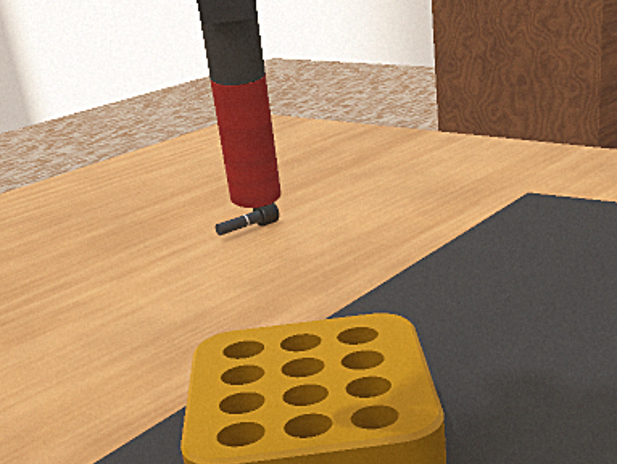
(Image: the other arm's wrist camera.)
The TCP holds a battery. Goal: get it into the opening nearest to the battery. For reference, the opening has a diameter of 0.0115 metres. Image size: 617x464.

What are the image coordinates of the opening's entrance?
(308, 425)

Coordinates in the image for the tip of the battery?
(256, 197)

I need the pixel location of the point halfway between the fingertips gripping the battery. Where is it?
(228, 14)

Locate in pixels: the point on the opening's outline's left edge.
(283, 429)

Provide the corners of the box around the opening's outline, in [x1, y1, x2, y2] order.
[283, 413, 332, 437]

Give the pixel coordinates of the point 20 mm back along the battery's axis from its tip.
(241, 99)

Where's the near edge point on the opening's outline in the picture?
(310, 437)

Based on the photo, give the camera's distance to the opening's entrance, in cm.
22.9 cm

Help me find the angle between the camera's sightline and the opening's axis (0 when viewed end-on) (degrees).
61

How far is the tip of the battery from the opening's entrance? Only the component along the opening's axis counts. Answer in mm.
53 mm

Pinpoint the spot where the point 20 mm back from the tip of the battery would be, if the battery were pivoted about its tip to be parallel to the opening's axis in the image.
(239, 95)

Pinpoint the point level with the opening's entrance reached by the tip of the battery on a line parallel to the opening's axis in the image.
(291, 424)

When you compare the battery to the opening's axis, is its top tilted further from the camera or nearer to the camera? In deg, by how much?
9° nearer

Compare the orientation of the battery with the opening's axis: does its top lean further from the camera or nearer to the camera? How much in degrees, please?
9° nearer

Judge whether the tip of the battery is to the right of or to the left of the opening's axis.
left

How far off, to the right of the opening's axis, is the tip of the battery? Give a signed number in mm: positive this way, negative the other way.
-4
